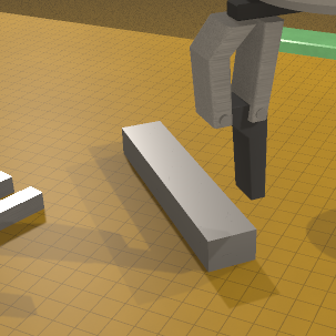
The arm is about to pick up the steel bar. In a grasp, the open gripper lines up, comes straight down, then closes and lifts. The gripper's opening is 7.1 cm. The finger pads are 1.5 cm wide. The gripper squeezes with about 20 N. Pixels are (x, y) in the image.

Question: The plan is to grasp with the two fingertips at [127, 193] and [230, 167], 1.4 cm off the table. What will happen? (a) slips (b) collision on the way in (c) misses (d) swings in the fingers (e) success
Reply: e
